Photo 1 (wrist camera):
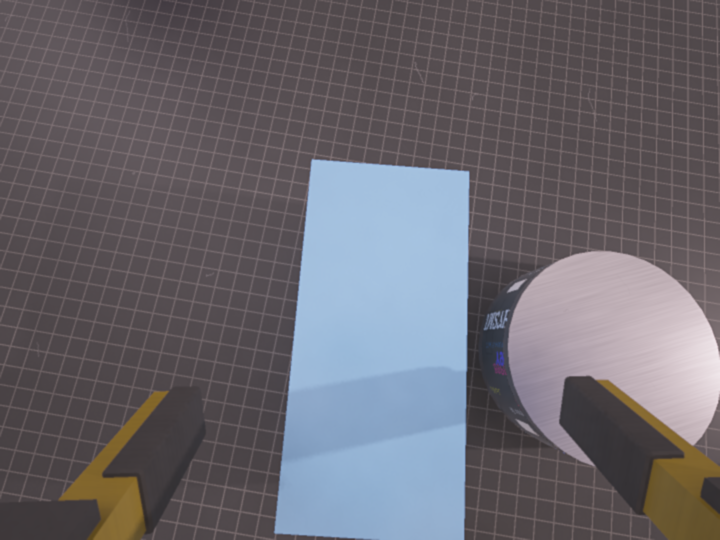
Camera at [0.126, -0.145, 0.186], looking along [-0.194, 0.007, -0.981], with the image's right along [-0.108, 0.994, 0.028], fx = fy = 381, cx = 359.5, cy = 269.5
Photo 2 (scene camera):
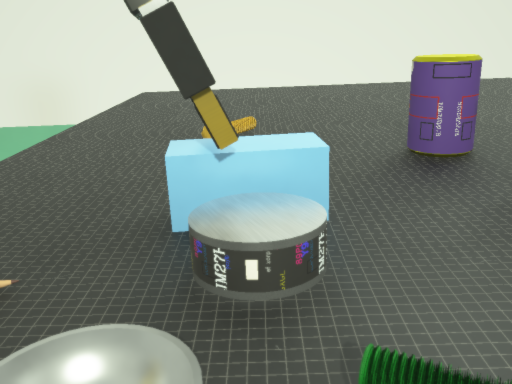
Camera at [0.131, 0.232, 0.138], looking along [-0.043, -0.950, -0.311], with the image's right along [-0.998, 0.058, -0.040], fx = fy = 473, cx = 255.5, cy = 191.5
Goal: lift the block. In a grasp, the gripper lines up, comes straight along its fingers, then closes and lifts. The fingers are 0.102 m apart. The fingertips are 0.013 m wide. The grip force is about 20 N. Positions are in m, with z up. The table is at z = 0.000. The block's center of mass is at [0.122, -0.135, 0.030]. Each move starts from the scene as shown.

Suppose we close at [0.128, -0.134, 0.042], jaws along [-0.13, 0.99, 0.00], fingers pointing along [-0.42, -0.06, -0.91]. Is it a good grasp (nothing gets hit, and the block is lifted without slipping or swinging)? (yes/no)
yes

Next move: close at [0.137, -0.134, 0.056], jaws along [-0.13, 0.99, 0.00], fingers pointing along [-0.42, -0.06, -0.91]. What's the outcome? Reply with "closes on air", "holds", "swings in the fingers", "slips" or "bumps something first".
holds

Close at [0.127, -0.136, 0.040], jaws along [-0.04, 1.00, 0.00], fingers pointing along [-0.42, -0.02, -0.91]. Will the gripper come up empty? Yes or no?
No

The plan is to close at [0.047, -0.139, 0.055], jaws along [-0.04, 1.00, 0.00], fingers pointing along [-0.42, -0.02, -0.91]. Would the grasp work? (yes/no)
no

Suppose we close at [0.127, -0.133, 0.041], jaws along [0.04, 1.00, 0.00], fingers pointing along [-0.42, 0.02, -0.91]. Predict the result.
It's held firmly, and lifts cleanly.

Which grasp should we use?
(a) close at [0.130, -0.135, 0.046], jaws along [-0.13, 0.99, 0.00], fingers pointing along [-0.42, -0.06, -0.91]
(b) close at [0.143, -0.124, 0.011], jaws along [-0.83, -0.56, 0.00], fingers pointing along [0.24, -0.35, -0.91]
(a)

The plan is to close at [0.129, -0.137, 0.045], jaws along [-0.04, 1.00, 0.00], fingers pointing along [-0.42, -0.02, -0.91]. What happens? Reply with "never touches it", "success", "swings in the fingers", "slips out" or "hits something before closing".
success
